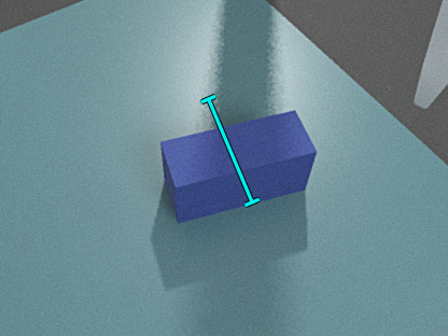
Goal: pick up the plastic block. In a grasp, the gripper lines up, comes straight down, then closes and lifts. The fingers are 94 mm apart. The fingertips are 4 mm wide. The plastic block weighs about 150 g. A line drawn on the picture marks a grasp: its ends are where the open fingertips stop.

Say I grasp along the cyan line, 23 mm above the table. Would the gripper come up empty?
No.
